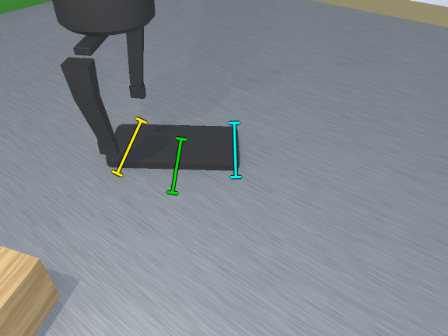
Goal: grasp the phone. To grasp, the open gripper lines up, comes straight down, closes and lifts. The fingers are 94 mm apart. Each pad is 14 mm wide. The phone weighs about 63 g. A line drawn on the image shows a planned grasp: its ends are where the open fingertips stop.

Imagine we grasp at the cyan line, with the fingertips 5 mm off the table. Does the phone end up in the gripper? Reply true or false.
true
